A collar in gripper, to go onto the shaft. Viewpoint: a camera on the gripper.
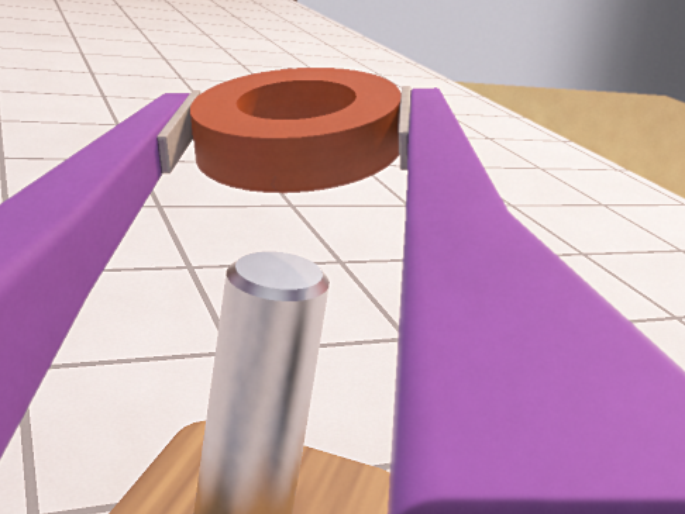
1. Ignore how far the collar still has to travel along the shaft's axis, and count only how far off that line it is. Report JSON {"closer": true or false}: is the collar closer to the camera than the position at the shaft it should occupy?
{"closer": false}
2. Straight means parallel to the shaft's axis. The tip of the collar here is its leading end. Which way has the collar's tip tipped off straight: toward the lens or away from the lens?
Away from the lens, by 6°.
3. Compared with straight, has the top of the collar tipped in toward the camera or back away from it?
It has tipped 6 degrees in toward the camera.
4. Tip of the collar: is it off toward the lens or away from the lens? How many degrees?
Away from the lens, 6°
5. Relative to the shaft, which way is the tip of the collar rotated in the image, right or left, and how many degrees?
Right, 12 degrees
